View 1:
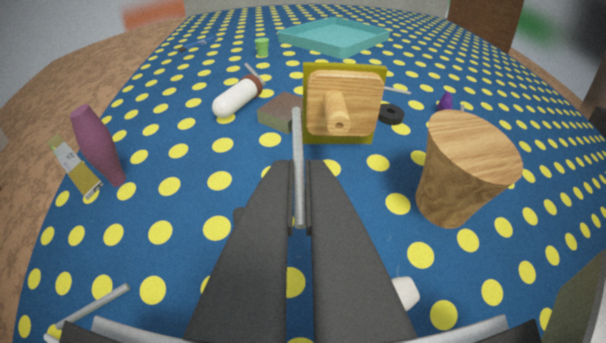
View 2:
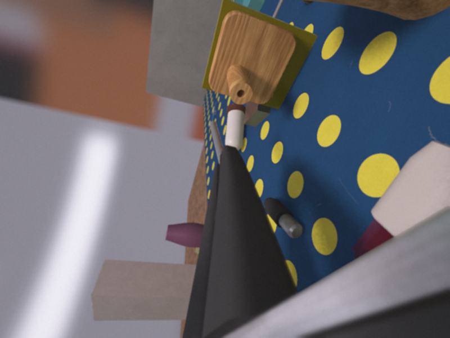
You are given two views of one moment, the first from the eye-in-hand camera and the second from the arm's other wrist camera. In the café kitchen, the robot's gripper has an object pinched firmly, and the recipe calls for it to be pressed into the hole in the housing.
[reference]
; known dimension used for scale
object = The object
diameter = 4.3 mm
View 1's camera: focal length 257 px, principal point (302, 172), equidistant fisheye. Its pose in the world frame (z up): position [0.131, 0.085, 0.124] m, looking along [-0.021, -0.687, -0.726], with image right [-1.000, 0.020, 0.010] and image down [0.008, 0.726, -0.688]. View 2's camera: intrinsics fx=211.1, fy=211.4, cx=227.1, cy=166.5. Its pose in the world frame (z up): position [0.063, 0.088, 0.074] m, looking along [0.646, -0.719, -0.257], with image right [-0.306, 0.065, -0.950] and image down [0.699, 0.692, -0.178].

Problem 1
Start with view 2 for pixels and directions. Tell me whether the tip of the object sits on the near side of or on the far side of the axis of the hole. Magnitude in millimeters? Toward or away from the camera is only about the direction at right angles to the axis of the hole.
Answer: far side, 16.6 mm
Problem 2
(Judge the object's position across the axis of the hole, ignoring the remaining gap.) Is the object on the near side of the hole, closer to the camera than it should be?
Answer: No
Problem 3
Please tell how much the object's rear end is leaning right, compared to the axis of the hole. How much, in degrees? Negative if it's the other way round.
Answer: 7
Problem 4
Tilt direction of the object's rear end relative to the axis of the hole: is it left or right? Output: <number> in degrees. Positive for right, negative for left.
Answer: 7
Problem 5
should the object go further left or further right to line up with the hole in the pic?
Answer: further right
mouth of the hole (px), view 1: (339, 126)
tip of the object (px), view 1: (296, 110)
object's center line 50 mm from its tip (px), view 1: (299, 196)
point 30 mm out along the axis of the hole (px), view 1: (347, 166)
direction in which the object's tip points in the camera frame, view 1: [-0.04, -0.81, 0.58]
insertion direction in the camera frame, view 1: [-0.02, -0.73, 0.69]
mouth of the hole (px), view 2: (241, 93)
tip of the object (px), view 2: (212, 123)
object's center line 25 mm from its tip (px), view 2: (219, 149)
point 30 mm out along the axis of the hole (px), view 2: (248, 122)
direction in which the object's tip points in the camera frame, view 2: [-0.20, -0.69, 0.69]
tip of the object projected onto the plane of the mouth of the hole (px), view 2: (212, 123)
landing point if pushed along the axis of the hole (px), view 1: (296, 109)
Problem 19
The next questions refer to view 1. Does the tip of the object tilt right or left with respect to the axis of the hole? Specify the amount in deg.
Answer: 0°
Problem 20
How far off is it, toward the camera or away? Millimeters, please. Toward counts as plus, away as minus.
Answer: +13.5 mm
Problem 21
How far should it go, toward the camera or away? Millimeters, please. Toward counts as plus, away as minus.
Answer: -13.5 mm
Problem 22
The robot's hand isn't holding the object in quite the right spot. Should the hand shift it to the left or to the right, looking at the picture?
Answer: It should shift it to the right.
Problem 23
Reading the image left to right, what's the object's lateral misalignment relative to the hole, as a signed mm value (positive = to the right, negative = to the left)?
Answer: -21.0 mm
